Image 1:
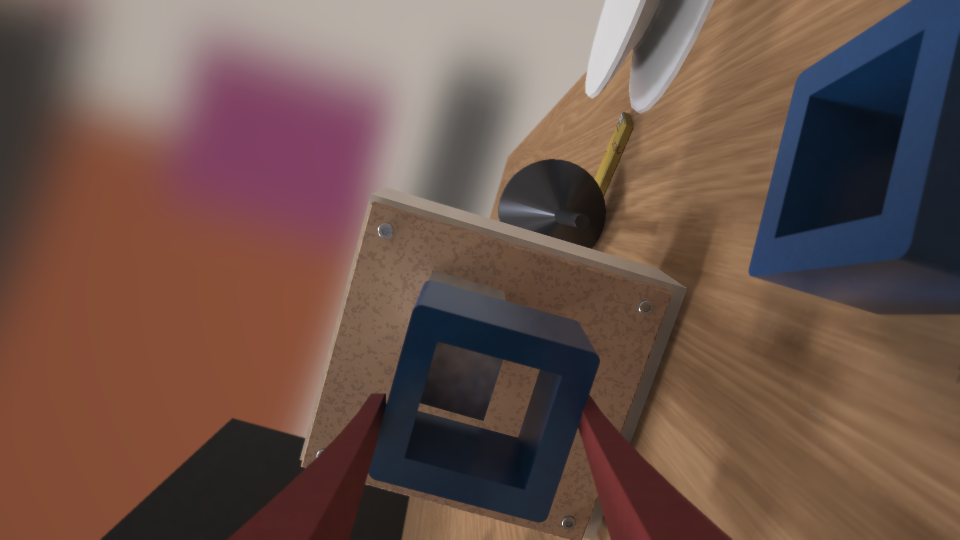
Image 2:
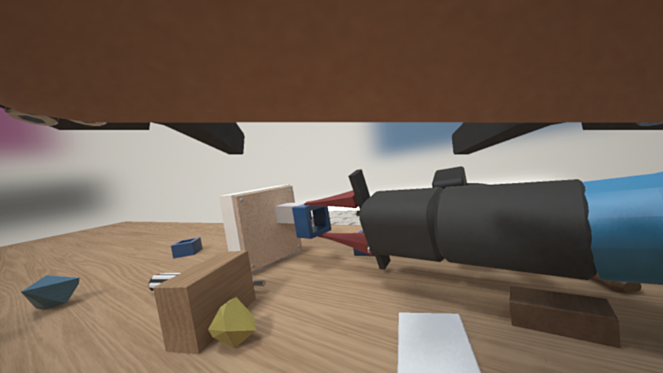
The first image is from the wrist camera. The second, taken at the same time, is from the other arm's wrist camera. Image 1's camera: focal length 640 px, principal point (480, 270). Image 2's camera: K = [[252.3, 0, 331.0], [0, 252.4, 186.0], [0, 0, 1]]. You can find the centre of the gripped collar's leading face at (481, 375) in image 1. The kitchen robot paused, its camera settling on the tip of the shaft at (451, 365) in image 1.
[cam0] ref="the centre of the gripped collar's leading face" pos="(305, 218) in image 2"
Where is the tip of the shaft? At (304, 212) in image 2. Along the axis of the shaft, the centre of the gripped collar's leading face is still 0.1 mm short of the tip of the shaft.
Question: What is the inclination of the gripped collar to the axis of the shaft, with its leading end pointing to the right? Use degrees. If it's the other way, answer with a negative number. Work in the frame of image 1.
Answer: 0
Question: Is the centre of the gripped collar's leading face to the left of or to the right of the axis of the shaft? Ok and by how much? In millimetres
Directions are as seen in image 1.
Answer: 6 mm right
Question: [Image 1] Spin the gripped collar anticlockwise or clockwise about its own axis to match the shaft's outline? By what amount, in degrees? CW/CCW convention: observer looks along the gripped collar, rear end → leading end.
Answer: 1 degree clockwise
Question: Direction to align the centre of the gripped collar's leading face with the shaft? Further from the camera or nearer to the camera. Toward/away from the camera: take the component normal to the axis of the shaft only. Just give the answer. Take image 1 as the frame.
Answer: Nearer
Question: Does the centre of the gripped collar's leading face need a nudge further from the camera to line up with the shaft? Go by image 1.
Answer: No
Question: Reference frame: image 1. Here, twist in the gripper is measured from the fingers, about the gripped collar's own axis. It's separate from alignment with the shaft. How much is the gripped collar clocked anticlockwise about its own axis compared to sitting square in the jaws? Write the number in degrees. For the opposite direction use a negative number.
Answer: -16
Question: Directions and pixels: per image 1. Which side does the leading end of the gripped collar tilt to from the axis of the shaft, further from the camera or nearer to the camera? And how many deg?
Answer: 0 degrees
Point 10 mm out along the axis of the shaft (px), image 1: (449, 383)
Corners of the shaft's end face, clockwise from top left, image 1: (418, 307), (511, 334), (483, 421), (392, 395)
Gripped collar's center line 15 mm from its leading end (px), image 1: (482, 404)
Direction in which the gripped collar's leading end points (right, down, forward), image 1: [0.00, -0.19, 0.98]
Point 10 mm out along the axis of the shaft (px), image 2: (311, 212)
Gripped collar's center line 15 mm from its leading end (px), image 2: (315, 219)
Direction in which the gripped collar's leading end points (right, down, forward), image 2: [-0.74, 0.06, 0.67]
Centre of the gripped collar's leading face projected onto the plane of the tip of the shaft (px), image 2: (305, 218)
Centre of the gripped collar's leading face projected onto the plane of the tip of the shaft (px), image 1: (481, 375)
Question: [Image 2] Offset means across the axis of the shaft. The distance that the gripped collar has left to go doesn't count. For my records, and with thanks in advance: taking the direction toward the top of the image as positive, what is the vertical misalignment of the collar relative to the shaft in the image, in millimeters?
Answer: -6 mm
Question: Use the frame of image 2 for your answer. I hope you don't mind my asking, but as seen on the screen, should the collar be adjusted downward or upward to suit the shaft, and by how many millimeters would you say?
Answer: Upward, 6 mm
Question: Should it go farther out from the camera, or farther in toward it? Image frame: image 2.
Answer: Farther in toward the camera, 1 mm.
